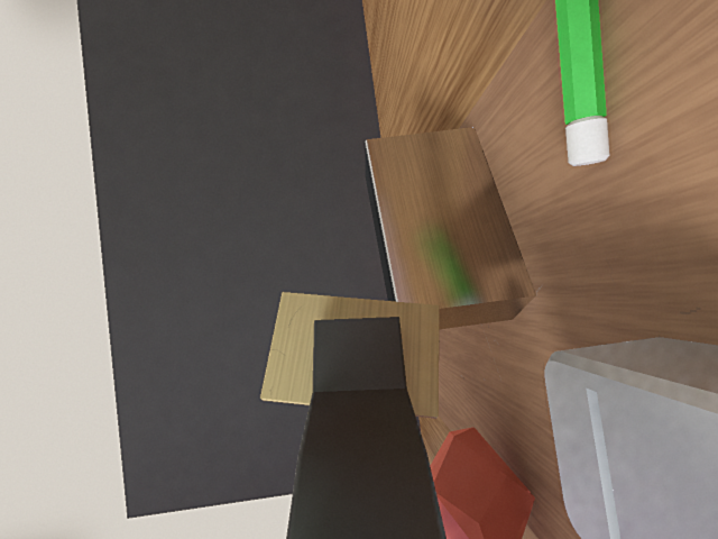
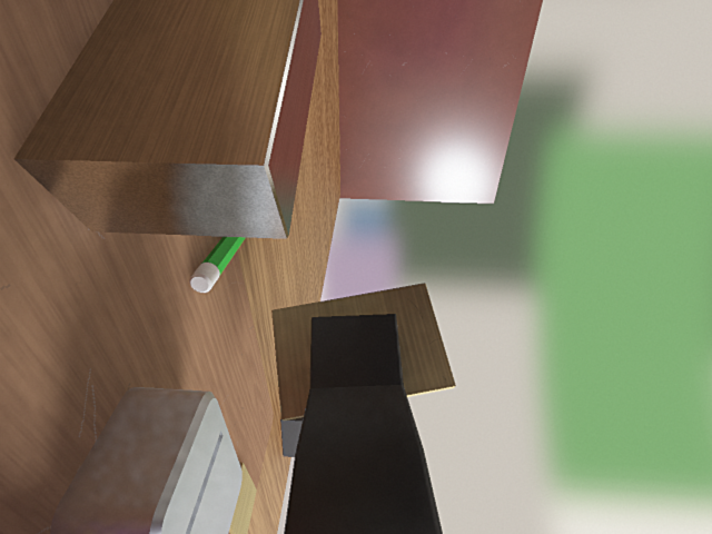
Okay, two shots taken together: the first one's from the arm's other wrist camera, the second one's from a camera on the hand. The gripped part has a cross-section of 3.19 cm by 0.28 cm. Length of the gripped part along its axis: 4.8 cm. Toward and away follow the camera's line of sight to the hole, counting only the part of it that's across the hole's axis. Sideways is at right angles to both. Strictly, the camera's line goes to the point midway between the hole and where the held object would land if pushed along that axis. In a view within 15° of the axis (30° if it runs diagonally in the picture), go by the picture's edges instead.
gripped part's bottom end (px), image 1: (438, 358)
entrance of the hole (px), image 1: (604, 473)
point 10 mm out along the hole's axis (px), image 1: (555, 480)
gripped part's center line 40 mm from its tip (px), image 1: (300, 345)
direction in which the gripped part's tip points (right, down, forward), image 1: [0.99, 0.08, -0.08]
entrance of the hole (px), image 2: (204, 483)
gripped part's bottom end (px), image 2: (276, 362)
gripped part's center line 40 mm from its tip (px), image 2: (411, 337)
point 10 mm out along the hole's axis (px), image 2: (237, 485)
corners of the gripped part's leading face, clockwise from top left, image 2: (271, 310), (273, 313), (283, 421), (281, 419)
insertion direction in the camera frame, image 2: [-1.00, -0.04, 0.05]
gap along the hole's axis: 22 mm
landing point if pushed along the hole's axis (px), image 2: (202, 358)
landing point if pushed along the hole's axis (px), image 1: (514, 348)
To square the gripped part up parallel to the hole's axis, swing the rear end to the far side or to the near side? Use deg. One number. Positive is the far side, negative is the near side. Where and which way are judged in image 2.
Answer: -1
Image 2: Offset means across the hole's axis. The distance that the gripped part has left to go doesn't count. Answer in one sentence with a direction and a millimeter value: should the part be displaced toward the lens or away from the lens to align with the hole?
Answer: It should be displaced 20 mm away from the lens.
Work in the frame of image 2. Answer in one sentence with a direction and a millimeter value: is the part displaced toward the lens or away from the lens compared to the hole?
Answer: It is displaced 20 mm toward the lens.
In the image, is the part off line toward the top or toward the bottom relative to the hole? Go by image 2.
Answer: Toward the top
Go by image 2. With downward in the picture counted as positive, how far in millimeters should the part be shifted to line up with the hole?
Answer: +34 mm
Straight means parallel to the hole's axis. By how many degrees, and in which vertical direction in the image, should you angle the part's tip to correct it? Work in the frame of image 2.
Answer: 13° up
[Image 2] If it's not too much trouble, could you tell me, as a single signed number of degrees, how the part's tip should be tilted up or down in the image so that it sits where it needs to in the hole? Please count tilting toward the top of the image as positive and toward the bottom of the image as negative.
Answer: +13°
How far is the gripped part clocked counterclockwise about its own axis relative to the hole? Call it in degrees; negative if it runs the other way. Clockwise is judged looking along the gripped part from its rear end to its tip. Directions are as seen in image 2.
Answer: 25
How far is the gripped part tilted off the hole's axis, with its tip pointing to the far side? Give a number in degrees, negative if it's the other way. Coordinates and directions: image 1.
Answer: -2
